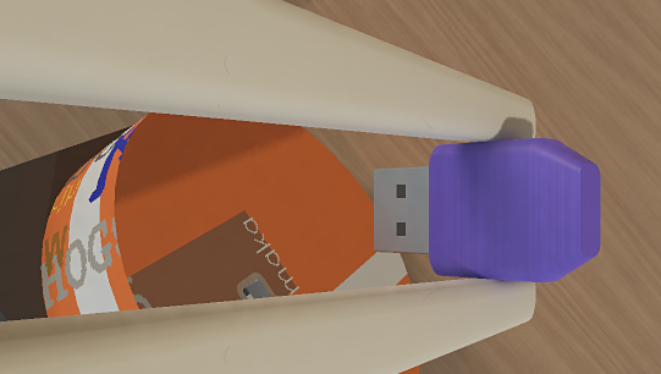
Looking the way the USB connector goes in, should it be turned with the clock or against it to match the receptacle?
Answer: Against it

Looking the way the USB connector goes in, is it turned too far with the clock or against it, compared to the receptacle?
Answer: With it

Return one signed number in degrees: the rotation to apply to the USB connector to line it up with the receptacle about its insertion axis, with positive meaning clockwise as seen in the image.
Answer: -23

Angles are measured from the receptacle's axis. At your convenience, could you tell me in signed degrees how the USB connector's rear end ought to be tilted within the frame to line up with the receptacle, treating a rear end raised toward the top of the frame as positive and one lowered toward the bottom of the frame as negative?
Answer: +21°

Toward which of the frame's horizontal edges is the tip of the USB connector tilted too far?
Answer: Toward the top edge

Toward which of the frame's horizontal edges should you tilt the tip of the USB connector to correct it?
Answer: Toward the bottom edge

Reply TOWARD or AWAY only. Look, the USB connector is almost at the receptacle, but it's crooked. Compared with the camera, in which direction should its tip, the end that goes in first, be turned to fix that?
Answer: TOWARD

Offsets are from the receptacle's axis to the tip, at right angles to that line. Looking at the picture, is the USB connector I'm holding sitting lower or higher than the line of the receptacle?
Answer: higher

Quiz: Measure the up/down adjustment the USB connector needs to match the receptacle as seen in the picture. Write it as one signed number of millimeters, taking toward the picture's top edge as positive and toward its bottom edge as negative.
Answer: -5.3 mm
